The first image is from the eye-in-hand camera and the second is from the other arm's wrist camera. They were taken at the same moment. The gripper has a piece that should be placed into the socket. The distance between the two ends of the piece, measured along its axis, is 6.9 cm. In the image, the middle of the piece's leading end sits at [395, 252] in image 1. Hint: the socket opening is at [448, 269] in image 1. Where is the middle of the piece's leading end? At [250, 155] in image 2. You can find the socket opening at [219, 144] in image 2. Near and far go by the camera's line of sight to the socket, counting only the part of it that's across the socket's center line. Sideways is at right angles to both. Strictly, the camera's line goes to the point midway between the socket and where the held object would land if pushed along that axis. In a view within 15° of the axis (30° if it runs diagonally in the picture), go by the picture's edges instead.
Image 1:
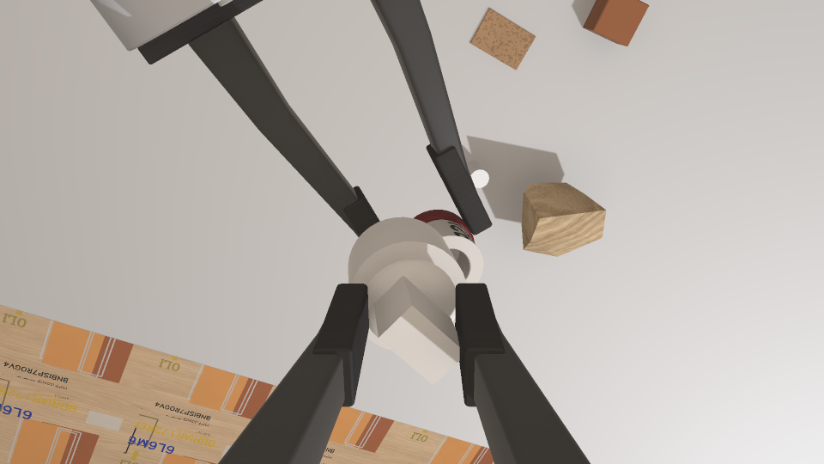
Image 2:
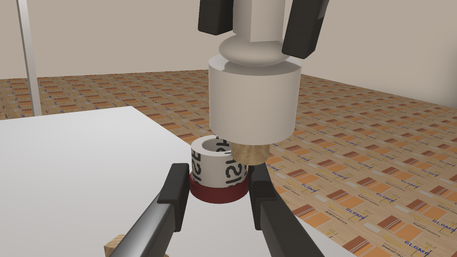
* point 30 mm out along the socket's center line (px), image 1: [470, 310]
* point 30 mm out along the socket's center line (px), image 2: [218, 83]
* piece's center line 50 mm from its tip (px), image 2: [255, 35]
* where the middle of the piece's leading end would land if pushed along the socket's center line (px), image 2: [249, 160]
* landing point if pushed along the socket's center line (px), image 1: [394, 249]

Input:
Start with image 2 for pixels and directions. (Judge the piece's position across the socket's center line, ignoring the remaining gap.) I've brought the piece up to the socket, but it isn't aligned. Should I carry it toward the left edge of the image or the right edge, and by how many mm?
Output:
The left edge, 14.0 mm

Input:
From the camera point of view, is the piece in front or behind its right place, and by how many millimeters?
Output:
In front, 17.2 mm

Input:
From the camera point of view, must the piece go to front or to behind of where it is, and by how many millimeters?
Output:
To behind, 17.2 mm

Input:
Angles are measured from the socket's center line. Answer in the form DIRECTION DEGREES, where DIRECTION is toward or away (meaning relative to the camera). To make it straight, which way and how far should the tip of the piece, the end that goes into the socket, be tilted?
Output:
toward 7
